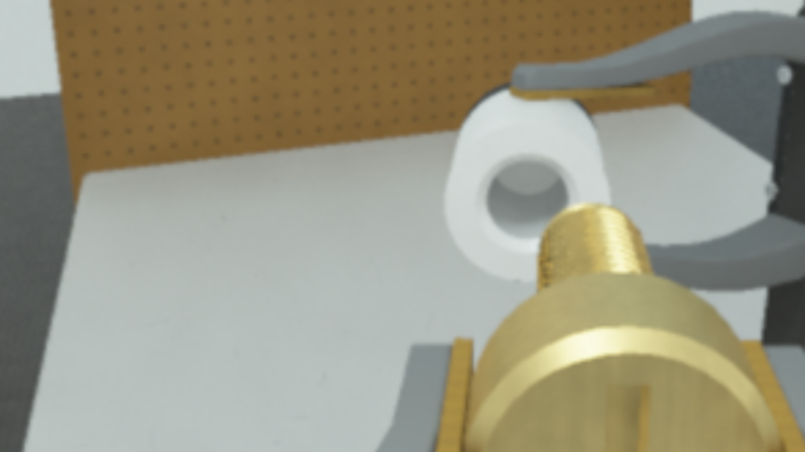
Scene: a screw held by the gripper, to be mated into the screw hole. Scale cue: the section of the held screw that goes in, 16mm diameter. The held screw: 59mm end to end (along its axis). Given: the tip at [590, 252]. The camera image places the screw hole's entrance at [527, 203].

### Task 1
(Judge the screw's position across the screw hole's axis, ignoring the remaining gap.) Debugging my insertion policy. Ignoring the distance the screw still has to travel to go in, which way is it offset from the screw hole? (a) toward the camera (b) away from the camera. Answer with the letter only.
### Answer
a

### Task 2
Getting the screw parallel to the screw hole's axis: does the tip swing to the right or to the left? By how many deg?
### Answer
0°

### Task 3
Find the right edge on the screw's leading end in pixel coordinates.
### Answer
[640, 248]

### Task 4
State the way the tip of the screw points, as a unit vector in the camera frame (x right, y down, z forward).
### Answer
[-0.04, -0.18, 0.98]

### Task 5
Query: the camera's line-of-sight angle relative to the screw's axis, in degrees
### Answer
22°

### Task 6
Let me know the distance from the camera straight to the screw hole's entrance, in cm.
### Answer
21.7 cm

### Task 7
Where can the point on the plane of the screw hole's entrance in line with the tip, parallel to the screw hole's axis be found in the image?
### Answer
[575, 144]

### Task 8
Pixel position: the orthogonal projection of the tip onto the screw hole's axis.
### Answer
[525, 330]
